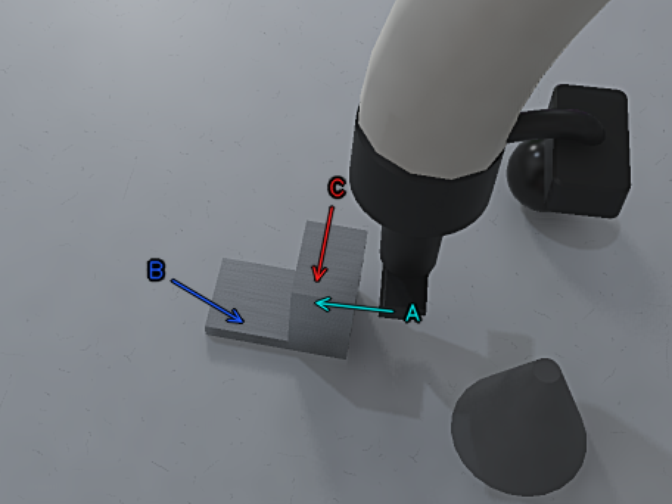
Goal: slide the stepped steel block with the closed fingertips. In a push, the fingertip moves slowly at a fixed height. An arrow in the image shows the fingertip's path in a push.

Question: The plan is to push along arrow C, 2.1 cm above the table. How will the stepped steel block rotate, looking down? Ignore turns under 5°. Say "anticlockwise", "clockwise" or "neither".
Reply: neither
